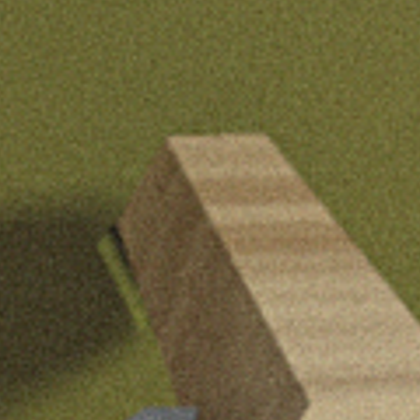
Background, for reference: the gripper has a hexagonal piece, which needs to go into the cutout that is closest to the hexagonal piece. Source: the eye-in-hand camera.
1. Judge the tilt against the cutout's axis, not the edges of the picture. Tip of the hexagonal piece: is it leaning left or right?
Left.
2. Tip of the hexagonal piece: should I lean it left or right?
Right.
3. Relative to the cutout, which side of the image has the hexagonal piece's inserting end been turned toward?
Left
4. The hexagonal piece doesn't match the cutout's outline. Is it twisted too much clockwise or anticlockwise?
anticlockwise
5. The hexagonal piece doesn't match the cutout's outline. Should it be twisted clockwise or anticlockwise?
clockwise
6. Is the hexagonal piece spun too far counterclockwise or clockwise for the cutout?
Counterclockwise
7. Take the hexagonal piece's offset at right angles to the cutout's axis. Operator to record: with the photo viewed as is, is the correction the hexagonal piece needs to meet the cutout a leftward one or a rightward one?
Leftward
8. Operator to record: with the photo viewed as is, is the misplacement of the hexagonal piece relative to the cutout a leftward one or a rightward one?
Rightward
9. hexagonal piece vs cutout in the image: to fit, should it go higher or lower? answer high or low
low
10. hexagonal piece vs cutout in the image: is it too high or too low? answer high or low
high
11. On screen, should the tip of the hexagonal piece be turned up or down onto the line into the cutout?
down
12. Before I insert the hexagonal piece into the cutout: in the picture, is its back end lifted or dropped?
Dropped
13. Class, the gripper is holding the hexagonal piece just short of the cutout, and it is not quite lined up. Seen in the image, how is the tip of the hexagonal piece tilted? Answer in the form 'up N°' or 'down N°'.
up 3°
